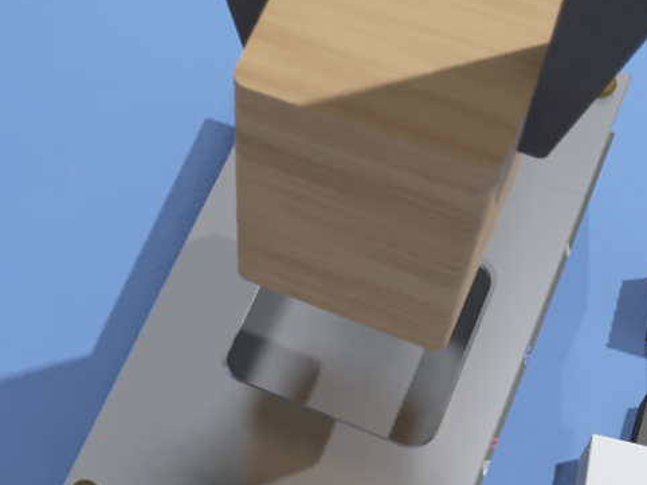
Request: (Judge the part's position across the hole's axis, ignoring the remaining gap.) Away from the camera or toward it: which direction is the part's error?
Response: Away from the camera.
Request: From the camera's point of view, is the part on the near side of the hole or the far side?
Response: The far side.
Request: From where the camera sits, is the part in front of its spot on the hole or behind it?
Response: behind
